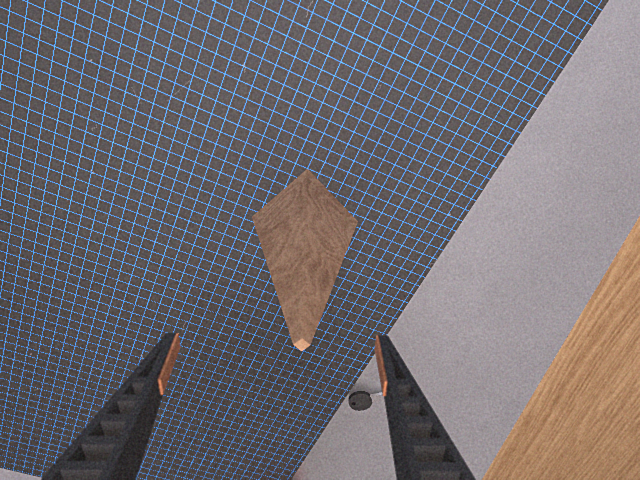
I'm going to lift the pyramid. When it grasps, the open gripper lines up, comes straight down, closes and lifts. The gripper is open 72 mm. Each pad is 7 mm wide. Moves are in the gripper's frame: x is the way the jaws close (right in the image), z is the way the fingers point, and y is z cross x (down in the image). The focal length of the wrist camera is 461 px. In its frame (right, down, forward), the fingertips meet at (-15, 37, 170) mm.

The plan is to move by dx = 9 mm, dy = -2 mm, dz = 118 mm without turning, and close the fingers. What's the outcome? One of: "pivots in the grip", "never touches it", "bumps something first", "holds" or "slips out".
slips out

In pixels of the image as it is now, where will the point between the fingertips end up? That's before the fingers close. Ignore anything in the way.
(305, 204)

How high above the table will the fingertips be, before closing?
38 mm

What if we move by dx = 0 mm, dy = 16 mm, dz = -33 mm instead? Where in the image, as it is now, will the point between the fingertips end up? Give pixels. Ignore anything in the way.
(273, 447)

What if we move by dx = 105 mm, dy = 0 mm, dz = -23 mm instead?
(590, 392)
